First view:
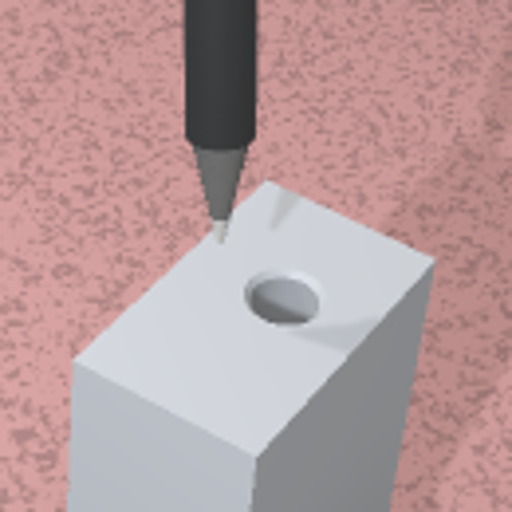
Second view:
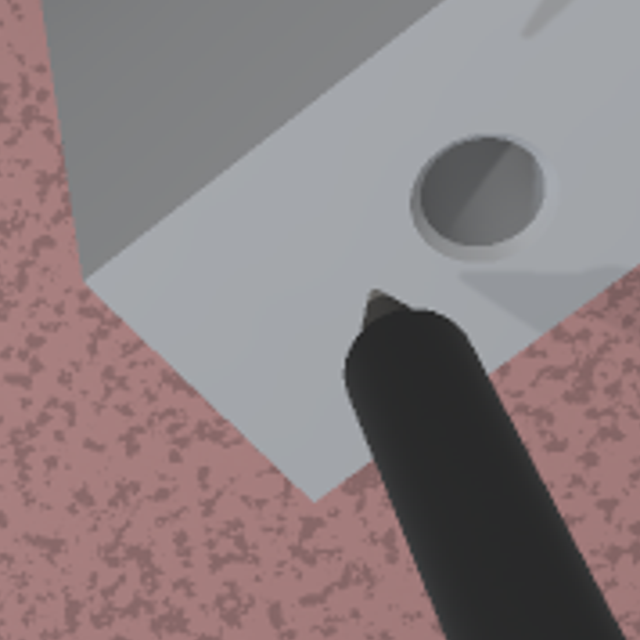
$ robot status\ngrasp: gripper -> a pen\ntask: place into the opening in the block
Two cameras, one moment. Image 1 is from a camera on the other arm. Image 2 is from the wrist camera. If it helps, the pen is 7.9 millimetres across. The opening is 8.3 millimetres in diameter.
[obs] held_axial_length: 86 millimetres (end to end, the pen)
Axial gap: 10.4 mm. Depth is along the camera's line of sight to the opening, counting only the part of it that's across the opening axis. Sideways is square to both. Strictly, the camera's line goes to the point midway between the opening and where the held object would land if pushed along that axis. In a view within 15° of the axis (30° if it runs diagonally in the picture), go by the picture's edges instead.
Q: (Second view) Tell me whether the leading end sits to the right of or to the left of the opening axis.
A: Left
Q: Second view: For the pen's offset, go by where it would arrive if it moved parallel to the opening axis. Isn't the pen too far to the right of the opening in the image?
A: No
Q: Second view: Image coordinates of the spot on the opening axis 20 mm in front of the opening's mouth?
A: x=548, y=368
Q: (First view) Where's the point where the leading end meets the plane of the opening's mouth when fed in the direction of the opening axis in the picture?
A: x=213, y=309
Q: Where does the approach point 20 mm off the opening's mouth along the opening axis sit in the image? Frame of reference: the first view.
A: x=302, y=163
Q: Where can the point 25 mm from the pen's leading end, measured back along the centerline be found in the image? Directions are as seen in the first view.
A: x=220, y=36
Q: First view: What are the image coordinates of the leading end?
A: x=220, y=242
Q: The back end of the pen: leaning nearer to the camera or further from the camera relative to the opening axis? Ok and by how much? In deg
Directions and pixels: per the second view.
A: Nearer, 12°
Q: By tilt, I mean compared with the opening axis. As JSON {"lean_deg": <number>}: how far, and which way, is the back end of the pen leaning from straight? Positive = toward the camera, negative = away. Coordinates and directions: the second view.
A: {"lean_deg": 12}
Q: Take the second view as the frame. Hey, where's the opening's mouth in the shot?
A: x=485, y=198
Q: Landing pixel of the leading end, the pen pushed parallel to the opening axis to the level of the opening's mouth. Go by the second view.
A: x=349, y=210
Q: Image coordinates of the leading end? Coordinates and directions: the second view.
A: x=375, y=295
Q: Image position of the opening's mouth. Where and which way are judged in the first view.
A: x=285, y=296
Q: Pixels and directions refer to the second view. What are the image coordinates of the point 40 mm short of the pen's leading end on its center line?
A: x=497, y=561
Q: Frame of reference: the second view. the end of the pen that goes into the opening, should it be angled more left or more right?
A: right
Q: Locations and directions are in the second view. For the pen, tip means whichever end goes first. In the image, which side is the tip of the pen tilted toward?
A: Left
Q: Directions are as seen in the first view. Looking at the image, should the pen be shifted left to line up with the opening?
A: No
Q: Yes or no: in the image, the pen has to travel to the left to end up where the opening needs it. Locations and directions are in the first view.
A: No
